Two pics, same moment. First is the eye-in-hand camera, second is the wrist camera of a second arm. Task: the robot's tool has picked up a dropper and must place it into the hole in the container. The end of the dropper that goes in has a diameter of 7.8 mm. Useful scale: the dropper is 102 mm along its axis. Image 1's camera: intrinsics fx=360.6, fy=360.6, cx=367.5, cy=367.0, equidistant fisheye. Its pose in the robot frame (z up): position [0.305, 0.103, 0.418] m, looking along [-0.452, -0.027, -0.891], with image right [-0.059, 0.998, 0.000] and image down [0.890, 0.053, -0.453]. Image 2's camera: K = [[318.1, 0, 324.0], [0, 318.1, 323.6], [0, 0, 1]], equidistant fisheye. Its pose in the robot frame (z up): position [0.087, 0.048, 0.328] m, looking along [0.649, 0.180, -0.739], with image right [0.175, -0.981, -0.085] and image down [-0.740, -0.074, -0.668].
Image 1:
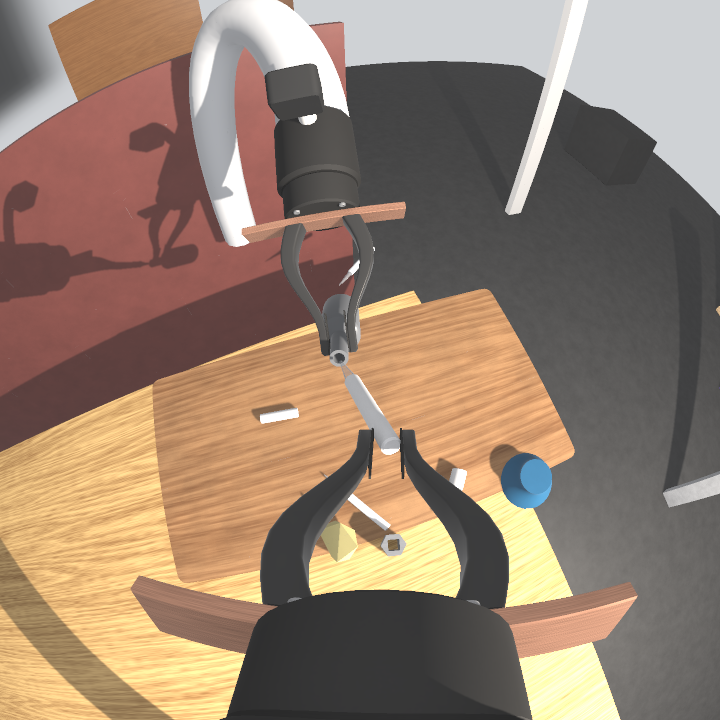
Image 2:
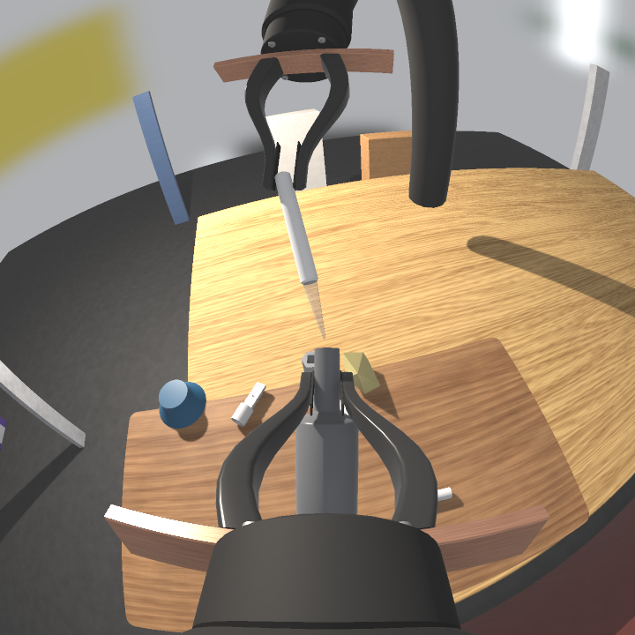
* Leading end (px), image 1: (340, 361)
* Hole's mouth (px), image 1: (339, 358)
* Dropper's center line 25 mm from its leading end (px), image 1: (349, 376)
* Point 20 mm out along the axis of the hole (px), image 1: (338, 373)
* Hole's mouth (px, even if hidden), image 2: (327, 348)
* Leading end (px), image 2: (324, 338)
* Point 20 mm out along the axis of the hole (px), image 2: (326, 311)
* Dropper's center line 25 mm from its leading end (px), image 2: (312, 293)
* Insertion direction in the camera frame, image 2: [0.00, 0.99, -0.17]
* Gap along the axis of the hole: 5.3 mm
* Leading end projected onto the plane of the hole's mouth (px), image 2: (324, 348)
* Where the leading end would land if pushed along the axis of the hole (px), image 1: (340, 357)
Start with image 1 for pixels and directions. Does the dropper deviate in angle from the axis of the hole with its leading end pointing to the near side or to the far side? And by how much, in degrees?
7 degrees to the far side
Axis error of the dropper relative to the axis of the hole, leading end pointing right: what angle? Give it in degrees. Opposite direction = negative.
-13
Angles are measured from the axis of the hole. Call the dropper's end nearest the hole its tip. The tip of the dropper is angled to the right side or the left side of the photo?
It is angled to the left side.
